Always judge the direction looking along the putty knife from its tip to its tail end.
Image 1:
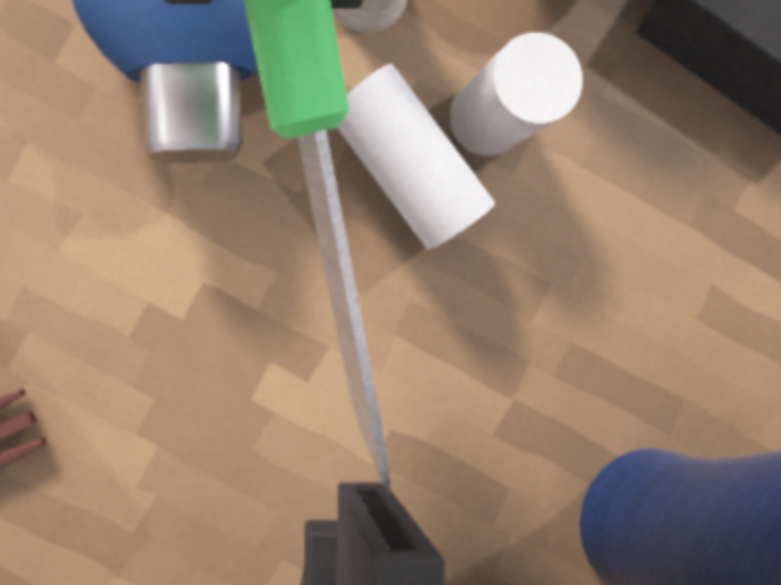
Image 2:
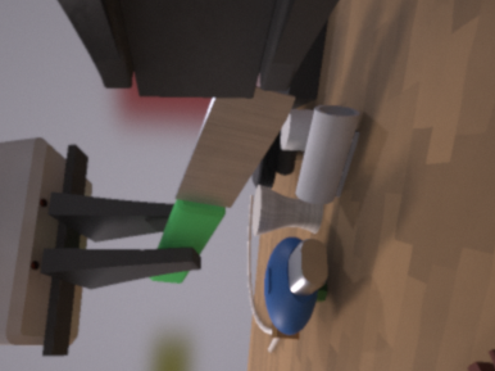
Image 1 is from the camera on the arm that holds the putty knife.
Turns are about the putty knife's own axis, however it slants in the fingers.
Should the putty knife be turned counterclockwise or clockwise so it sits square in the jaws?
counterclockwise
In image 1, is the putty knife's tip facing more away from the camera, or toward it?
away
